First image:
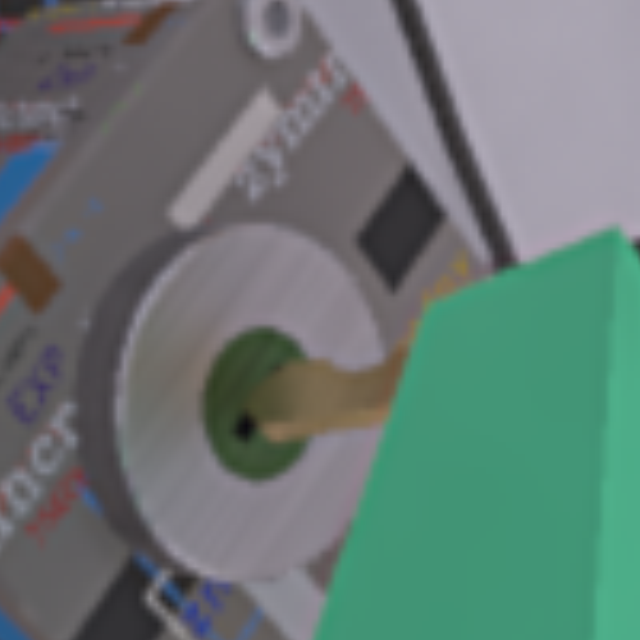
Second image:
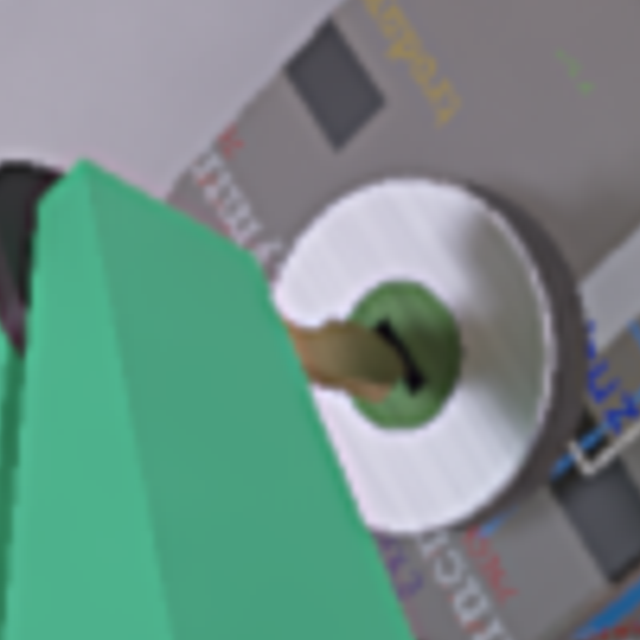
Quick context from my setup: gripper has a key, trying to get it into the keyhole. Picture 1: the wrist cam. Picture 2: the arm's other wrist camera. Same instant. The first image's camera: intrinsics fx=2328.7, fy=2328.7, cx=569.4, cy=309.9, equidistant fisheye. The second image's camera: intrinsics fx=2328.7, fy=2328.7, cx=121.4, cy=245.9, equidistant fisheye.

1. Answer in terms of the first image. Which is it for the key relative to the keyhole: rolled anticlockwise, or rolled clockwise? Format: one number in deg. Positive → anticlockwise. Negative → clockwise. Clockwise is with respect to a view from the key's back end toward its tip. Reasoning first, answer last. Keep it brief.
Across its tip, its midline runs from (248, 397) to (260, 412)
Matched to the keyhole, that would run from (248, 397) to (260, 412)
So it's rolled about 0°
So: 0

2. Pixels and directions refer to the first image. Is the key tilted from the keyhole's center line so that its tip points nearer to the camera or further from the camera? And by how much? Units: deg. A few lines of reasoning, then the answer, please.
Tip at (254, 405)
10 mm back along its center line: (346, 390)
If it were straight, that would be at (334, 411)
The difference has a component of 12.7 px further from the camera
At about 8.72 px/mm, that's 12.7 / 8.72 = 1.5 mm
Its back end leans asin(1.5 / 10) = 9° that way, so its tip points nearer to the camera
So: 9° nearer

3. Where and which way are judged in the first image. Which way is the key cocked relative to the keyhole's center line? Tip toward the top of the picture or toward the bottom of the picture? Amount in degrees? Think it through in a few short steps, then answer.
Tip at (254, 405)
10 mm back along its center line: (346, 390)
If it were straight, that would be at (334, 411)
The difference has a component of 22.0 px toward the top of the picture
At about 12.05 px/mm, that's 22.0 / 12.05 = 1.8 mm
Its back end leans asin(1.8 / 10) = 10° that way, so its tip points toward the bottom of the picture
So: 10° down

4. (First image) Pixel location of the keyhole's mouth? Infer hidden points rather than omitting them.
(261, 404)

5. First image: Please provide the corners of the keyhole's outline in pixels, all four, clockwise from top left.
(277, 362), (291, 379), (244, 446), (230, 429)

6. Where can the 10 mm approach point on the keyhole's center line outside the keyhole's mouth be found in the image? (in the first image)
(340, 410)

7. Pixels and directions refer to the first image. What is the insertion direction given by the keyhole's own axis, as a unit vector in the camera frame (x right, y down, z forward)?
[-0.76, -0.03, 0.65]

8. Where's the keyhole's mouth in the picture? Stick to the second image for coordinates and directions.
(398, 356)

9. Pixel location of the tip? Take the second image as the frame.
(394, 369)

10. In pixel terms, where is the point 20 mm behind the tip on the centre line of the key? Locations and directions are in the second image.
(225, 322)

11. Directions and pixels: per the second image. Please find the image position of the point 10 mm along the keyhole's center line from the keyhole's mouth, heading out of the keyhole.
(328, 355)

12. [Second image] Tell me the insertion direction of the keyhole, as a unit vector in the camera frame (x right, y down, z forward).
[0.68, 0.04, 0.73]

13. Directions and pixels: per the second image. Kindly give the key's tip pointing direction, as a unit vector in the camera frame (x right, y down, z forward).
[0.76, 0.22, 0.61]

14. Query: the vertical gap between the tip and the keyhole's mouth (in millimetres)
0.4

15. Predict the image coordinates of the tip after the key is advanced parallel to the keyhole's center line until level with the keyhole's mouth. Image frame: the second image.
(397, 369)

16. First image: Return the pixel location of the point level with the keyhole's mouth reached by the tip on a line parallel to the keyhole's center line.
(251, 404)

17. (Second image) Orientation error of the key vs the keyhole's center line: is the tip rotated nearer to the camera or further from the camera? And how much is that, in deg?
8° nearer

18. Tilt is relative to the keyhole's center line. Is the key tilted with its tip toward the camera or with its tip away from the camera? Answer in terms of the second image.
It's tilted 8° with its tip toward the camera.

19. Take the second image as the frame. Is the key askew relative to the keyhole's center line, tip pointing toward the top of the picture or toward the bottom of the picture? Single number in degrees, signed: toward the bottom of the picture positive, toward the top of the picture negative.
11

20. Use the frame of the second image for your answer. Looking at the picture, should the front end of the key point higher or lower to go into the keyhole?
higher
